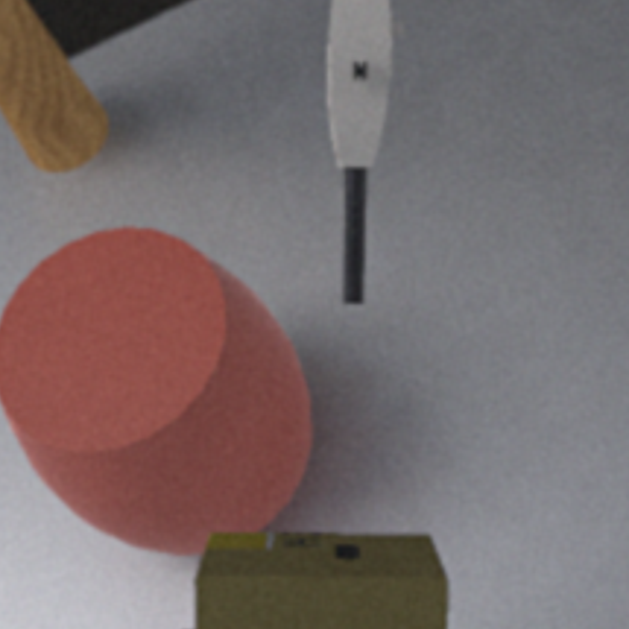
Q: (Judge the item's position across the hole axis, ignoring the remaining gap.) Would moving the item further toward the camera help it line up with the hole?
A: No
